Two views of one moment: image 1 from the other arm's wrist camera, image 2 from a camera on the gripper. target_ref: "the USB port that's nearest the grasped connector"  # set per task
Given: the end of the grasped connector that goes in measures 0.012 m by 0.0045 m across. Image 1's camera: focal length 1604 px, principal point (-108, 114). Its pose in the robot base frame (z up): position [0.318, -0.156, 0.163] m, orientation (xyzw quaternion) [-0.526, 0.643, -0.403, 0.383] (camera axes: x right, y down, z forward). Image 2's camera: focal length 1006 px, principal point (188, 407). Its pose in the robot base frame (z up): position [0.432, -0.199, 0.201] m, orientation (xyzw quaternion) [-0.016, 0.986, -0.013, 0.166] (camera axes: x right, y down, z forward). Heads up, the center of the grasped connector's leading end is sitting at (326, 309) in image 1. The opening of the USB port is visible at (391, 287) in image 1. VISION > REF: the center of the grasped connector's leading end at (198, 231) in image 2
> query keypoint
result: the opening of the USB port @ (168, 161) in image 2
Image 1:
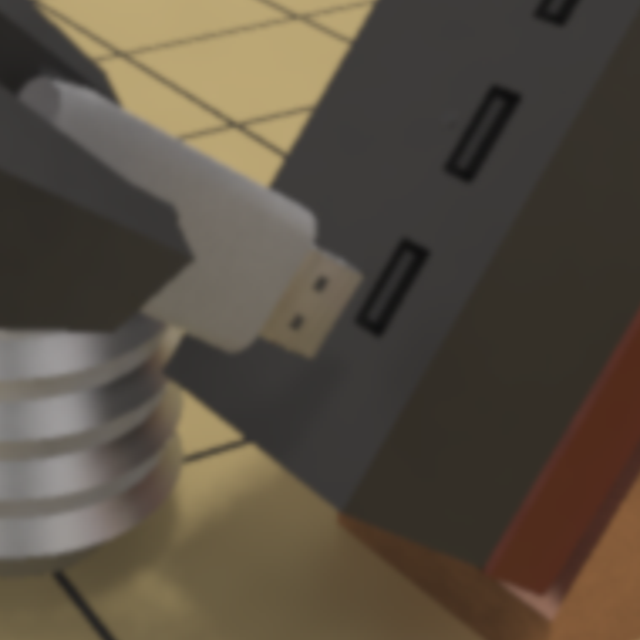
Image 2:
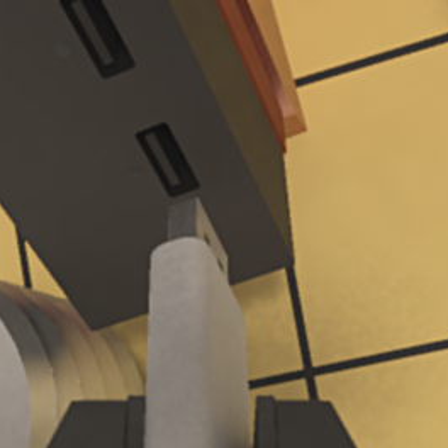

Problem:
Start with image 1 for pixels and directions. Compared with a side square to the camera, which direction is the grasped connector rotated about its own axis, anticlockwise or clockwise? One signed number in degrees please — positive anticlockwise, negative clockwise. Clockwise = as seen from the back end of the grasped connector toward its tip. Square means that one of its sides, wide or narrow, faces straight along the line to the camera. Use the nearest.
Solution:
-6
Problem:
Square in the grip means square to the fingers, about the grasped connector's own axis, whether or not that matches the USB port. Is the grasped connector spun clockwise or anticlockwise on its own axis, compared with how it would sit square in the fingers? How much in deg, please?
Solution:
22 degrees anticlockwise
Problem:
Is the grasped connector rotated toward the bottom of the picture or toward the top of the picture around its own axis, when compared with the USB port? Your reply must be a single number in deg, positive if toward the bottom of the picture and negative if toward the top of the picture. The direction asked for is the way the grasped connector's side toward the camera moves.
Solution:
2
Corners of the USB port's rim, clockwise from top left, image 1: (402, 235), (432, 251), (380, 340), (351, 322)
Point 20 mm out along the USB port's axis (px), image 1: (291, 233)
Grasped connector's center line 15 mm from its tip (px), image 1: (246, 269)
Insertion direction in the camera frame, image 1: [0.76, 0.37, 0.53]
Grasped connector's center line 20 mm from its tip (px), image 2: (199, 328)
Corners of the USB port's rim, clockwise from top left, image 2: (133, 133), (166, 120), (201, 187), (170, 199)
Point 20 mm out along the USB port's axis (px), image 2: (166, 248)
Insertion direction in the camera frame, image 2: [0.00, -0.75, 0.66]
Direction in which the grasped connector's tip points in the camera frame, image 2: [0.00, -0.75, 0.66]
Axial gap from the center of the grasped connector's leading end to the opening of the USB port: 10.7 mm
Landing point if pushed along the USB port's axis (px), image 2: (198, 187)
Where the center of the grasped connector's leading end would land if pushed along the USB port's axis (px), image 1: (379, 336)
